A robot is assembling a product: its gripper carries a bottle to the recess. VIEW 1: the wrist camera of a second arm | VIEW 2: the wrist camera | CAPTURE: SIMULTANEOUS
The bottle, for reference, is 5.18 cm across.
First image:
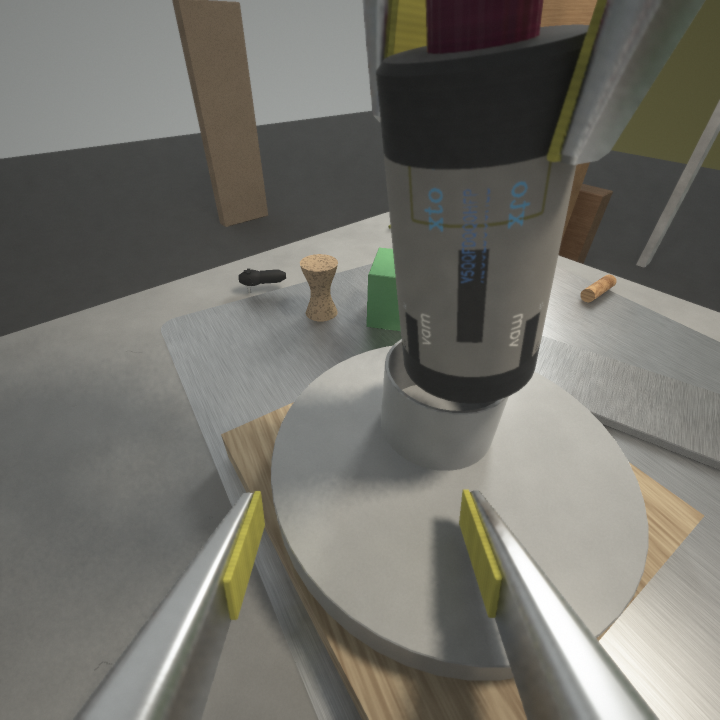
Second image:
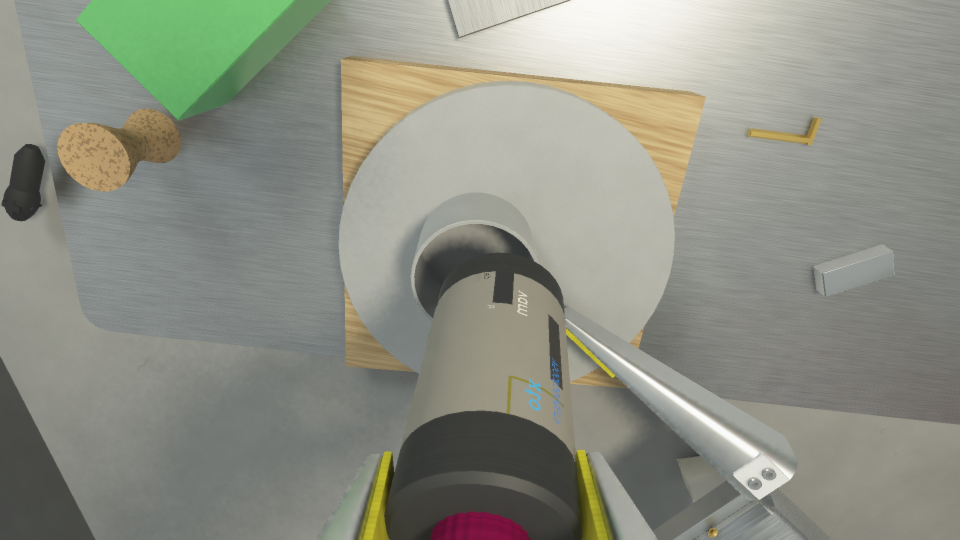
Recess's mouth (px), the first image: [447, 366]
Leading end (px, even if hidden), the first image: [467, 359]
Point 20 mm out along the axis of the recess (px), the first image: [455, 330]
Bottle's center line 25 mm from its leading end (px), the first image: [469, 309]
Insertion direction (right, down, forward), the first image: [-0.02, 0.77, 0.64]
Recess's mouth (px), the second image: [475, 281]
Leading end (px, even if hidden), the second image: [501, 303]
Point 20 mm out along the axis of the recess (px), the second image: [475, 304]
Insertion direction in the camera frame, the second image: [0.00, -0.44, 0.90]
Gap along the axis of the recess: 13.0 mm
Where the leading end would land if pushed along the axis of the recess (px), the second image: [500, 288]
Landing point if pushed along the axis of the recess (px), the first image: [461, 382]
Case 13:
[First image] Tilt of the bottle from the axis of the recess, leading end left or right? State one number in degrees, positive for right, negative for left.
8
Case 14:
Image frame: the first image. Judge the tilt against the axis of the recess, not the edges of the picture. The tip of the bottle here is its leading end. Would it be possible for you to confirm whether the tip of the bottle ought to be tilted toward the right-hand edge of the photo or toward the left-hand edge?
It ought to be tilted toward the left-hand edge.
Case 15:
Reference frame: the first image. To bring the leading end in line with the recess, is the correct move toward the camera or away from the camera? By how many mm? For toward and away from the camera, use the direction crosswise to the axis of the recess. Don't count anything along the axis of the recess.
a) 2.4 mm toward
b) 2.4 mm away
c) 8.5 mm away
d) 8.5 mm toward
c
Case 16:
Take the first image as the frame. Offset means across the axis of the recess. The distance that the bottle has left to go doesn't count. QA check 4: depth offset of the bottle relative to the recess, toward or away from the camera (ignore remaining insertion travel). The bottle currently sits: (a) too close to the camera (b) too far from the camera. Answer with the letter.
a
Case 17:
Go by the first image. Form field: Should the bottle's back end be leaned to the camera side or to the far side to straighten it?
The back end should be leaned 4° to the far side.
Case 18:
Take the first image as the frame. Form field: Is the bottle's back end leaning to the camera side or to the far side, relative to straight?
The back end leans 4° to the camera side.
